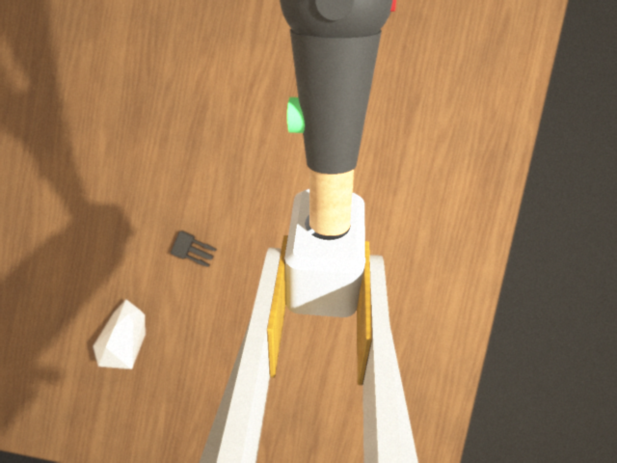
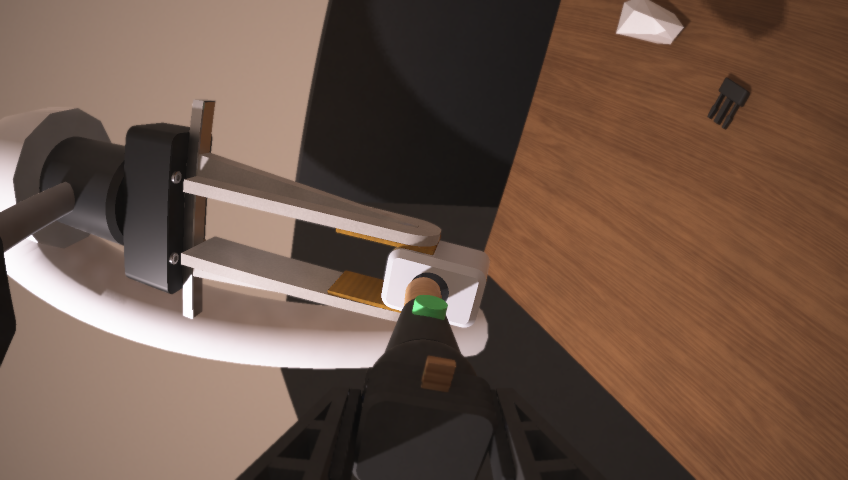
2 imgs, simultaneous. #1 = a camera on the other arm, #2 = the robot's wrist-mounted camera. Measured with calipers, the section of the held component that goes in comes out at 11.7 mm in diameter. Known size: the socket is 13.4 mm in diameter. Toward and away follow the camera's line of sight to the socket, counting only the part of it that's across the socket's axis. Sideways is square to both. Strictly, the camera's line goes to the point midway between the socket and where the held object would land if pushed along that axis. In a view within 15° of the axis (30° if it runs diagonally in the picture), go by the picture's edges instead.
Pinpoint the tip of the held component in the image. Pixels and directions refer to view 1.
(329, 224)
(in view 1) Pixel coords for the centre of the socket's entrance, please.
(327, 224)
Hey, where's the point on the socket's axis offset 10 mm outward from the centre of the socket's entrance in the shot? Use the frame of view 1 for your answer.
(329, 197)
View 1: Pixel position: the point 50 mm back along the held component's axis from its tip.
(335, 35)
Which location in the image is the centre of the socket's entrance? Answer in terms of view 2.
(428, 291)
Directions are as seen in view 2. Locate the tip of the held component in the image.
(423, 293)
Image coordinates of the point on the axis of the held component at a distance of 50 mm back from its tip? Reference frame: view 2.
(422, 375)
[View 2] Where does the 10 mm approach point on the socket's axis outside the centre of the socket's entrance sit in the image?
(422, 303)
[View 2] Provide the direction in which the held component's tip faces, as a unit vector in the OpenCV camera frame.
[0.00, -0.27, 0.96]
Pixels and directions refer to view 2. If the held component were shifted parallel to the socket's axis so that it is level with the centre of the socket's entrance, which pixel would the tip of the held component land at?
(423, 291)
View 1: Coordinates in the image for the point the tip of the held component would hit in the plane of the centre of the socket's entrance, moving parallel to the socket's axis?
(329, 227)
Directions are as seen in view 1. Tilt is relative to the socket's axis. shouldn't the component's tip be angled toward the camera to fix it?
no
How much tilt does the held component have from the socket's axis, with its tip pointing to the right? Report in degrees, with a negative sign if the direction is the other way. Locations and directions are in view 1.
2
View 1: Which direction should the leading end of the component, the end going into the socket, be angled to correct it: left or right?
left
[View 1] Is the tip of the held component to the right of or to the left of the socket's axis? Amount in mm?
Right, 0.6 mm
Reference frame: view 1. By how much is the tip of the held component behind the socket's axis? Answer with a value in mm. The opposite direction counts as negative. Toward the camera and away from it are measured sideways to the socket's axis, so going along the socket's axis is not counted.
-1.6
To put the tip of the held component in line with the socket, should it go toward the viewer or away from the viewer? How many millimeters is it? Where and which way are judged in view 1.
Away, 1.6 mm
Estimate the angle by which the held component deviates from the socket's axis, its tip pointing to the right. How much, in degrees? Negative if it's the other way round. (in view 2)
-10
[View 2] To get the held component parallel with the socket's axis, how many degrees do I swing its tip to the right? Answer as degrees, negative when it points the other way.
10
